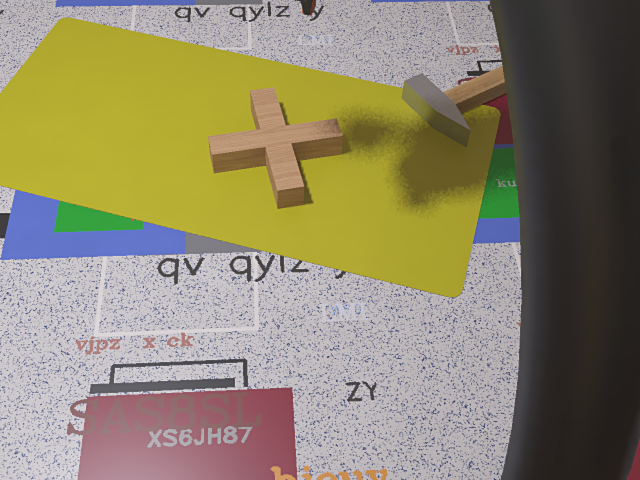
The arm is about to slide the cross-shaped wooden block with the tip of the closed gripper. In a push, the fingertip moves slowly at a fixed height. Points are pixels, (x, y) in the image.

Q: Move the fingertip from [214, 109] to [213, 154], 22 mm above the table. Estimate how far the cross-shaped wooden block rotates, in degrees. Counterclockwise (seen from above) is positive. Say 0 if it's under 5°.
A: 19
